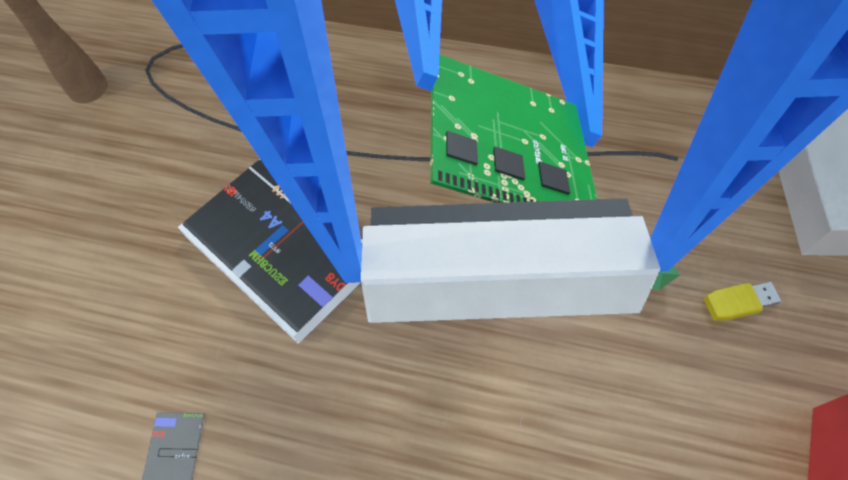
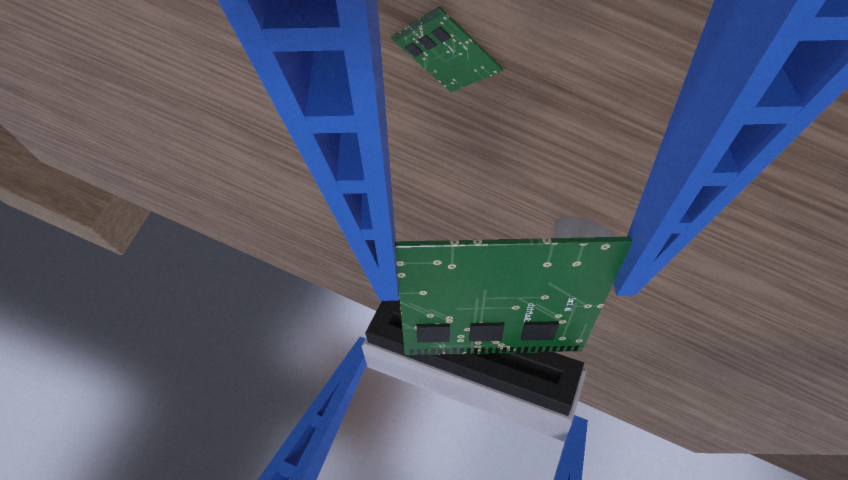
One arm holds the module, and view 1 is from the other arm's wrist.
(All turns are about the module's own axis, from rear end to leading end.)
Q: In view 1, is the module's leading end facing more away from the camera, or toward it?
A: toward
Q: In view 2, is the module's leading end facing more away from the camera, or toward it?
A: away
